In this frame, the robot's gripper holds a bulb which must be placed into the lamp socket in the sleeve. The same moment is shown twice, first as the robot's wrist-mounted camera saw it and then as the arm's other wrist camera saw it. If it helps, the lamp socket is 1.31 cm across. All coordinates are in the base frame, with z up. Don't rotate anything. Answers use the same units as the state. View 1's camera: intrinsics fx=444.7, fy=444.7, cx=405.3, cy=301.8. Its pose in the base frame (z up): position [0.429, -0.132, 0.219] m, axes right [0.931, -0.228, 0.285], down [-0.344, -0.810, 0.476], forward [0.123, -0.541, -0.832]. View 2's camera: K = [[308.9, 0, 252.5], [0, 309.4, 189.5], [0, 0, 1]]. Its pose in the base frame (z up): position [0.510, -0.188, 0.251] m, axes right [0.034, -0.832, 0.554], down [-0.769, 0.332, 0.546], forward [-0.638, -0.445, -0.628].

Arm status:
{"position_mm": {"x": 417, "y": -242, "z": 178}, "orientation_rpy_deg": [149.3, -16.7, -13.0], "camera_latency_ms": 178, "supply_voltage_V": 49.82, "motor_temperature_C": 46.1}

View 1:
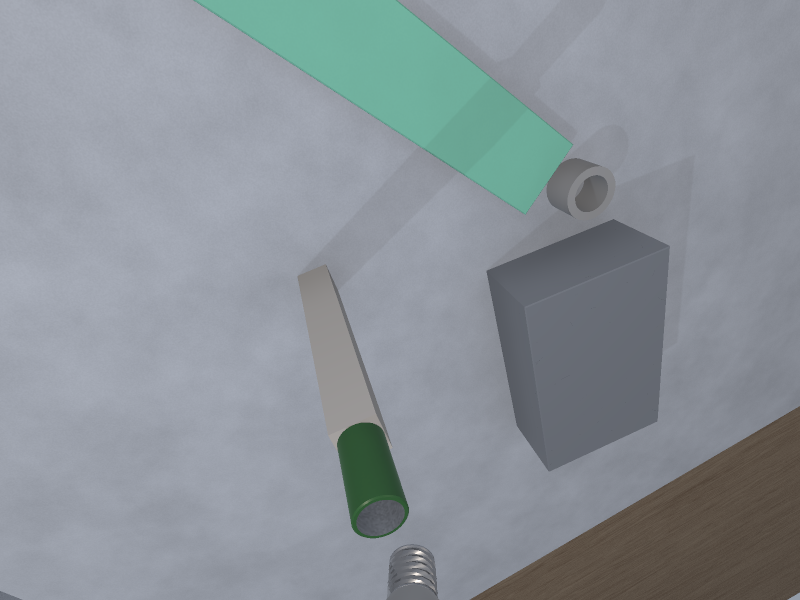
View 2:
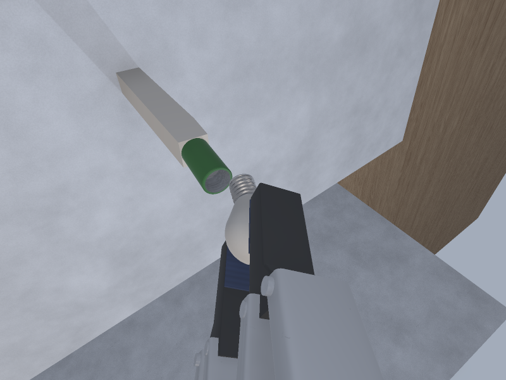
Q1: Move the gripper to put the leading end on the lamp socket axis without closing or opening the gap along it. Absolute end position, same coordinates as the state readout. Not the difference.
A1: {"x": 413, "y": -235, "z": 177}

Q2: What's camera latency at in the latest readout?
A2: 178 ms
